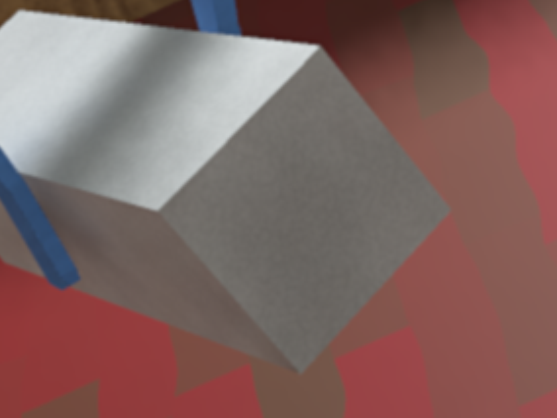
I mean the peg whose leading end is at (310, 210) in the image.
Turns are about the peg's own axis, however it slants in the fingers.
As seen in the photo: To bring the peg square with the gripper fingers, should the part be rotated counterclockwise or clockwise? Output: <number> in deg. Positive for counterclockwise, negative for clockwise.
-16.1

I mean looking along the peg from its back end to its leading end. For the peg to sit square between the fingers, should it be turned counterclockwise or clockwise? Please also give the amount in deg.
counterclockwise, 16.1 degrees

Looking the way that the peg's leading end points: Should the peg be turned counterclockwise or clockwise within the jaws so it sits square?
counterclockwise
